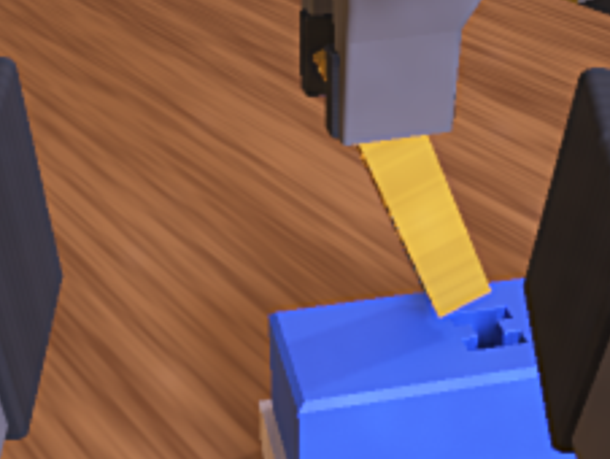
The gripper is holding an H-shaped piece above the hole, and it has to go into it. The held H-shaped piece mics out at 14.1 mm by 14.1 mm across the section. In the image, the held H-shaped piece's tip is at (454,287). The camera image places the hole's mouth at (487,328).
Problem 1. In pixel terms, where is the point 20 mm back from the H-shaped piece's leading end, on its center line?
(429,230)
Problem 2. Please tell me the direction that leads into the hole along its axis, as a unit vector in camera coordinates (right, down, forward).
[0.03, 0.84, 0.54]
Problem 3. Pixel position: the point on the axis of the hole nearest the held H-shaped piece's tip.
(489,306)
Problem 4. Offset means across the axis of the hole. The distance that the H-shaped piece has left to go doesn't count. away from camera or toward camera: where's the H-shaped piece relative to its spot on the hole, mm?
away from camera, 6 mm
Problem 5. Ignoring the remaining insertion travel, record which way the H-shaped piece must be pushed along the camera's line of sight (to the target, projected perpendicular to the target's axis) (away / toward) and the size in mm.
Toward, 6 mm
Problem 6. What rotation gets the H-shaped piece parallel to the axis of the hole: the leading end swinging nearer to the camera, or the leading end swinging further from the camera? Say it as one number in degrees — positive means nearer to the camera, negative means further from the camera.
12
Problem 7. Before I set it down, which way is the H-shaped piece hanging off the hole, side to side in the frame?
Left
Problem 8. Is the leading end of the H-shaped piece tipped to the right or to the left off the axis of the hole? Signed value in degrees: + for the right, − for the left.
20
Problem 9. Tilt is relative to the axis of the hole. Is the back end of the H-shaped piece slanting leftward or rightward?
It slants leftward.
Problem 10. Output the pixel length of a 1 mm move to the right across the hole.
4.2
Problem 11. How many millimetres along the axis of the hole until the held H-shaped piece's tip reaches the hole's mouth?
7 mm
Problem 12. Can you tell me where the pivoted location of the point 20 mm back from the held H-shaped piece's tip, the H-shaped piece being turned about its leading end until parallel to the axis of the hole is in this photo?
(460,219)
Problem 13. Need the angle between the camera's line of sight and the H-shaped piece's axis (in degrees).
47
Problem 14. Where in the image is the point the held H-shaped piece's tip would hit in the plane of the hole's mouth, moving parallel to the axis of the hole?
(453,309)
